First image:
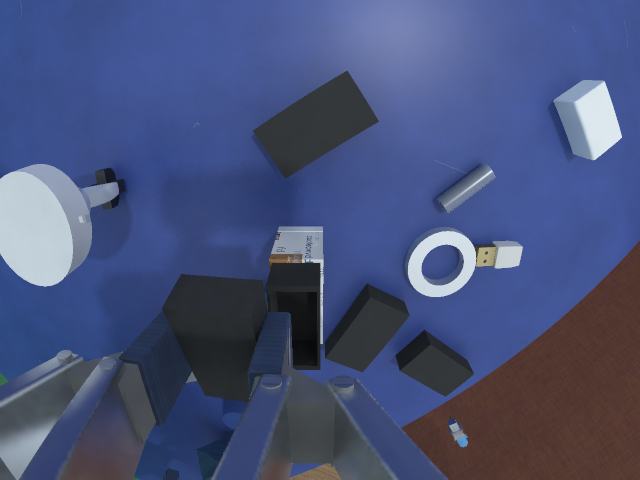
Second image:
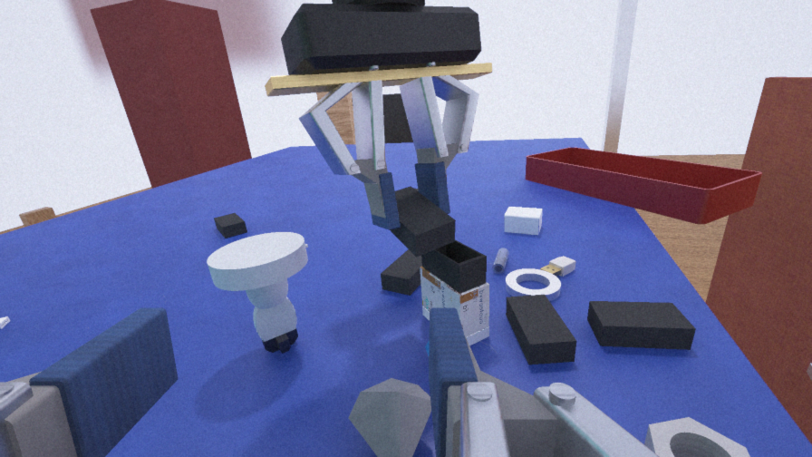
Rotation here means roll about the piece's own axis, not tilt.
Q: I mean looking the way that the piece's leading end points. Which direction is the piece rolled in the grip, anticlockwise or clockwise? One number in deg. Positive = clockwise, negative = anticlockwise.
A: -0.5
